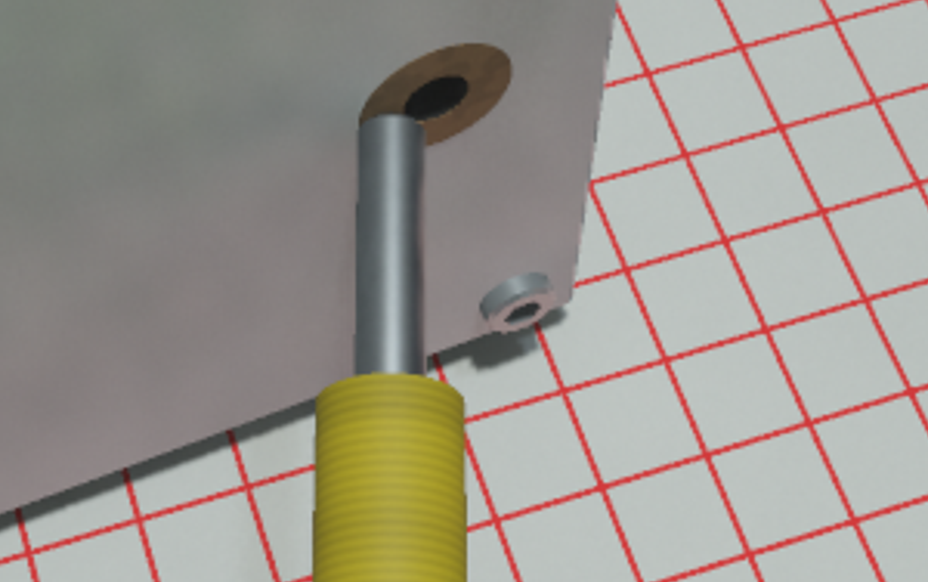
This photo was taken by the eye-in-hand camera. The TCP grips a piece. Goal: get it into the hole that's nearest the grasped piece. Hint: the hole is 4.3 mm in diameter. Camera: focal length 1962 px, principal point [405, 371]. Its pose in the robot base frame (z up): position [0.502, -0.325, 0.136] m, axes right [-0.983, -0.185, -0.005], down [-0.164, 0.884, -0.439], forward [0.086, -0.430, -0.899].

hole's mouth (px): [435, 98]
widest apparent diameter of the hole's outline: 71 px
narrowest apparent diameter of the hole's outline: 36 px
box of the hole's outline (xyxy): [403, 75, 468, 120]
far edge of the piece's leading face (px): [396, 136]
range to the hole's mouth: 11.8 cm
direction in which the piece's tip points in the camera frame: [0.00, -0.91, 0.41]

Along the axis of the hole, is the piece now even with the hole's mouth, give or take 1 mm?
yes
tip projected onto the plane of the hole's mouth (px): [386, 115]
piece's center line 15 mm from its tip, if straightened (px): [491, 333]

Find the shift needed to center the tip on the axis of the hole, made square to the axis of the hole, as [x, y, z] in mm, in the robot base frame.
[-2.6, -1.7, 0.0]

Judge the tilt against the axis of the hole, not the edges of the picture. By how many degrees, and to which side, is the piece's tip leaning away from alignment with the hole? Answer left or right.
22.0 degrees, right

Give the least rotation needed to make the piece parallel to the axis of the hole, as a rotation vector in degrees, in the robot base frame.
[1, 1, 22]

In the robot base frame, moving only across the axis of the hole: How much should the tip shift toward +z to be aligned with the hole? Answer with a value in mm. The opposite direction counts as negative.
0

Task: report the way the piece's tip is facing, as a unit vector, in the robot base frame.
[0.18, -0.98, 0.03]
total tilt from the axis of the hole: 22.3°
